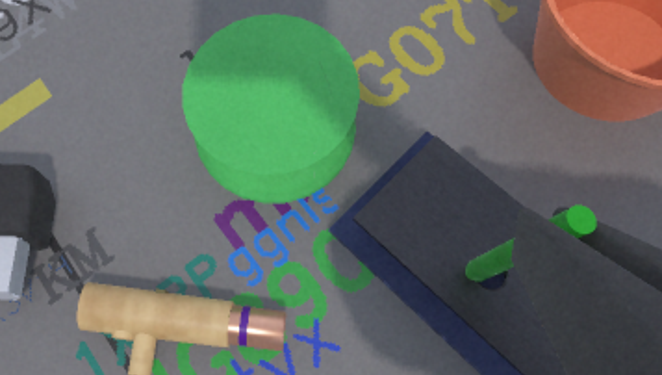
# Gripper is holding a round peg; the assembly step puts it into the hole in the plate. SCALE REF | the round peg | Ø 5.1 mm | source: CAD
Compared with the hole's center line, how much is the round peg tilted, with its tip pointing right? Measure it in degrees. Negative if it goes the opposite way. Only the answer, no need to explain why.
-10
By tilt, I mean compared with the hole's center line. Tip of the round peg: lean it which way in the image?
Right
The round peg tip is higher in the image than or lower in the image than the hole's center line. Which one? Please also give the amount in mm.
higher, 0.3 mm
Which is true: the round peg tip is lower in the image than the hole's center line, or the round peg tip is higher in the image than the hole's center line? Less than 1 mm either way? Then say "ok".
ok
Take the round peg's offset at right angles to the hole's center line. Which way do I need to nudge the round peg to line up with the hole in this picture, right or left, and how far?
Right, 4.4 mm
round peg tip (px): (471, 273)
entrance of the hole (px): (491, 274)
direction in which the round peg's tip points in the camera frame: [-0.02, 0.38, 0.92]
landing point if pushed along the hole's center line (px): (471, 273)
